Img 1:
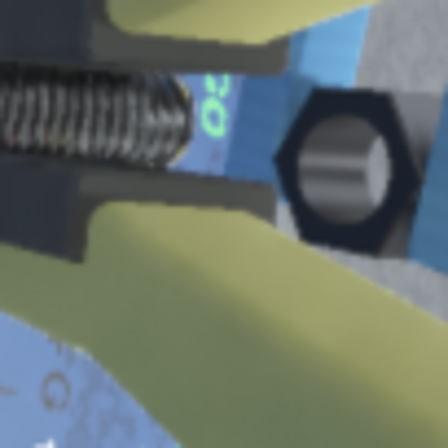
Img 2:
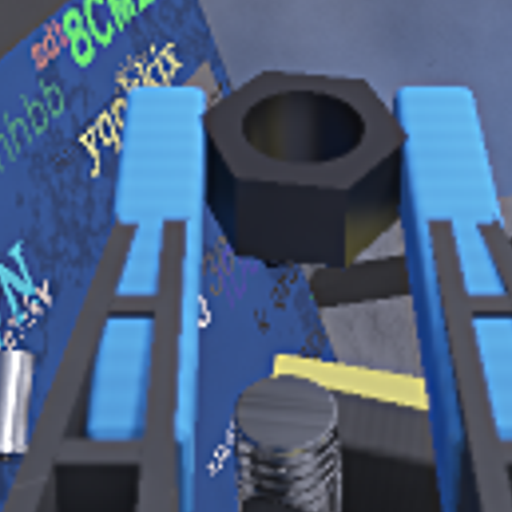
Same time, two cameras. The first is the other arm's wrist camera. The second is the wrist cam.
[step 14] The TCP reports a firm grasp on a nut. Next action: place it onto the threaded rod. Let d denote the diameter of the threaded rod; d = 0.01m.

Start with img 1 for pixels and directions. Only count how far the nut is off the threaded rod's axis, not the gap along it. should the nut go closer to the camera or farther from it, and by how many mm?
farther from the camera, 2 mm

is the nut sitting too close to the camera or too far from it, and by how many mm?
too close to the camera, 2 mm

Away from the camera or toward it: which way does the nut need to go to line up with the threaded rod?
away

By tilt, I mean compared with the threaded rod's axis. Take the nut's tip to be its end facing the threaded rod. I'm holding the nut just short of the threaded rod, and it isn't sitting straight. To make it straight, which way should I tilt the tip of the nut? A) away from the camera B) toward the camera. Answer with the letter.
B

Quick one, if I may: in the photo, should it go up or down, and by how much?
Up, 3 mm

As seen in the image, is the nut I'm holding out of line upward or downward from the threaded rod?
downward
